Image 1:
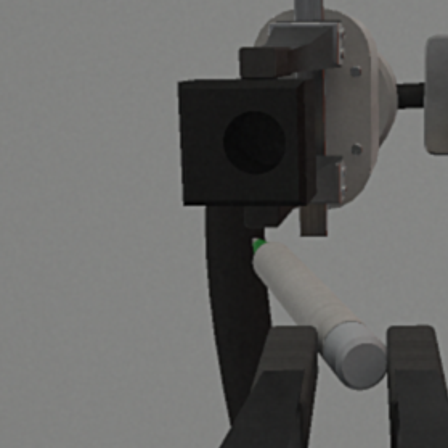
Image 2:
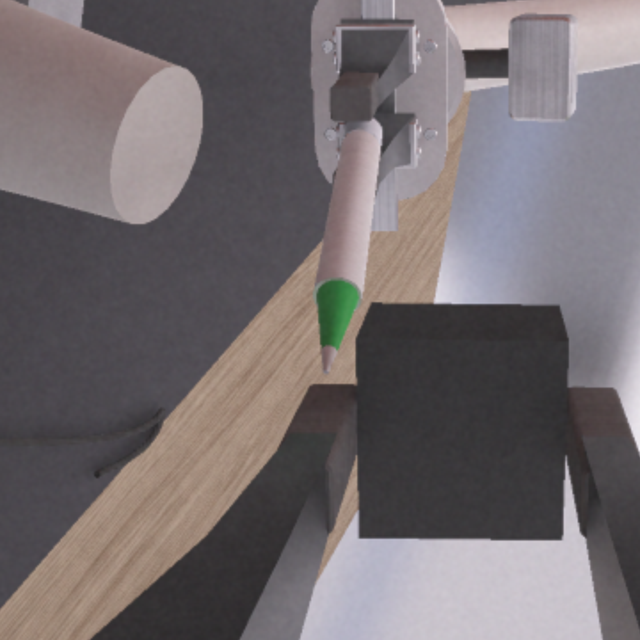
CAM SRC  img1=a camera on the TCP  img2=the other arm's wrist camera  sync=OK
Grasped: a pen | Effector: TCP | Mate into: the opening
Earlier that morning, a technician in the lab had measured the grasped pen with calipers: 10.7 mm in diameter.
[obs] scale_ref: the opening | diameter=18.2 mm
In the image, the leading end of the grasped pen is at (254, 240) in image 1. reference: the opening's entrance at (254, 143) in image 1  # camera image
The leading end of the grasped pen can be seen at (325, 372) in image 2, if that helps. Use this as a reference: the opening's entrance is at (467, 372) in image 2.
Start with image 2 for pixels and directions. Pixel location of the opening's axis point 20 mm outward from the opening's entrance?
(469, 341)

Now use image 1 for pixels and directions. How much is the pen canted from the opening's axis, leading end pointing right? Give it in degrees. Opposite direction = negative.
-22

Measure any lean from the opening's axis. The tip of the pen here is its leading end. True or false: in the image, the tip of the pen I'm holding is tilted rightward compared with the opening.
False

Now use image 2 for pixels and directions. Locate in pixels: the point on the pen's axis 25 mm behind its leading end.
(337, 295)

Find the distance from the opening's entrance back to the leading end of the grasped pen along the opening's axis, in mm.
1

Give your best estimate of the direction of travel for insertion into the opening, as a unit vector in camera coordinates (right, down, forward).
[0.00, 0.21, -0.98]

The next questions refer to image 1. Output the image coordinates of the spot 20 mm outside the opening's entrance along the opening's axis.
(240, 150)

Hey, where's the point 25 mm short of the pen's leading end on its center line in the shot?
(273, 261)

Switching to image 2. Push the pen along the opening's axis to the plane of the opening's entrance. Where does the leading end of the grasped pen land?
(325, 373)

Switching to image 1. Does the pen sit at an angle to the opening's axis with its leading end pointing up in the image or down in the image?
Up

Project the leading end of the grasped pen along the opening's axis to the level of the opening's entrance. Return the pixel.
(255, 239)

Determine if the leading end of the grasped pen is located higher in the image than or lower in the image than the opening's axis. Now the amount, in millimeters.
28 mm lower
